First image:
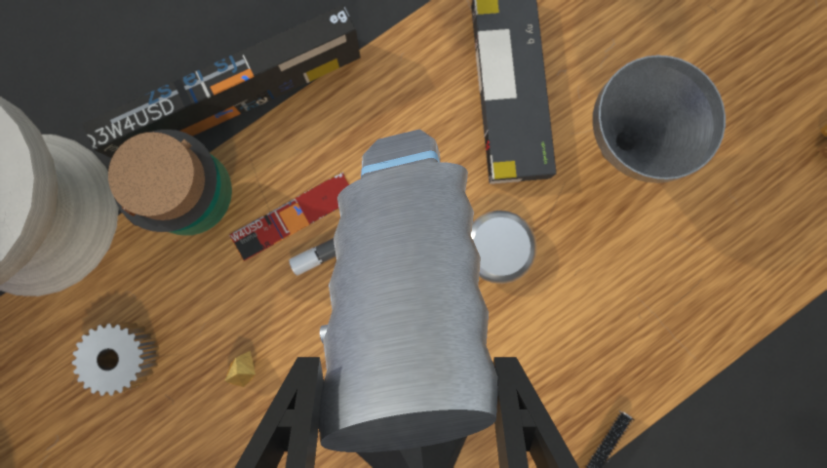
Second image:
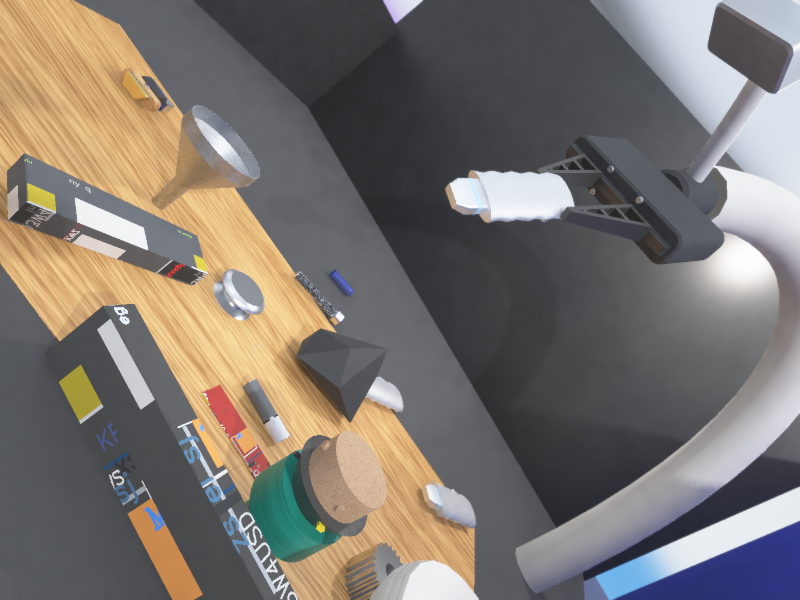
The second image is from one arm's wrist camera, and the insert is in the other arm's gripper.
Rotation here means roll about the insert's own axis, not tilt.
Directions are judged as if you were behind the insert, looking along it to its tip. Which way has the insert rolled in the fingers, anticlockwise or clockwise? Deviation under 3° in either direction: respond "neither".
Anticlockwise
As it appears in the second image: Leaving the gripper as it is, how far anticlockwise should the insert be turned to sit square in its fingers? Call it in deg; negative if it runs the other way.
16
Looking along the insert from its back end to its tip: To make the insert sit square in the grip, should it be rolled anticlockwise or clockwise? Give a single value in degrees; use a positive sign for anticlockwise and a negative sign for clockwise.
-16
